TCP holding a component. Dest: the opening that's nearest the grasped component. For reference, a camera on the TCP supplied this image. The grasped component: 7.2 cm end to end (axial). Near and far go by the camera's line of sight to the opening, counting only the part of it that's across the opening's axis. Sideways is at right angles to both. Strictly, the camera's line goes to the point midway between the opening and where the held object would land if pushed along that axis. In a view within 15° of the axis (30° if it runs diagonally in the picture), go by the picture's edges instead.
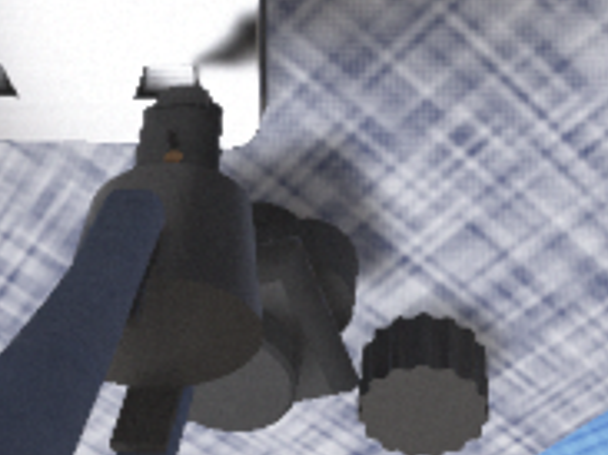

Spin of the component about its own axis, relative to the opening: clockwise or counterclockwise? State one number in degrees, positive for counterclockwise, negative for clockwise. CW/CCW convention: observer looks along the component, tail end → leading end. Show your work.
Across its leading end, its midline runs from [169, 92] to [203, 91]
Matched to the opening, that would run from [169, 92] to [203, 91]
So it's rolled about 0°
Final answer: 0

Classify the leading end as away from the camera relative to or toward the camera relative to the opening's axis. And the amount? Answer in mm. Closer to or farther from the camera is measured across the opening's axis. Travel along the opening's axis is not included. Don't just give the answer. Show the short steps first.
Leading end at [186, 91], opening at [169, 82]
Gap along the axis ≈ 7.5 mm
Pushed straight in, it lands at [194, 76]
Its miss has a component of 16.7 px toward the camera
Scale that way ≈ 4.12 px/mm
Offset = 16.7 / 4.12 = 4.1 mm
Final answer: 4.1 mm toward

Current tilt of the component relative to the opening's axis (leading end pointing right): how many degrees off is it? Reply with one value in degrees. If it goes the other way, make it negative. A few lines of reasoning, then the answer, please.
Leading end at [186, 91]
50 mm back along its center line: [166, 242]
If it were straight, that would be at [119, 228]
The difference has a component of 49.0 px right
At about 6.07 px/mm, that's 49.0 / 6.07 = 8.1 mm
Its tail end leans asin(8.1 / 50) = 9° that way, so its leading end points left
Final answer: -9

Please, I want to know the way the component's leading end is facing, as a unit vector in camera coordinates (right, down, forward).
[-0.13, -0.71, 0.69]

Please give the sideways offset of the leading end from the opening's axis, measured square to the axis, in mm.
5.8
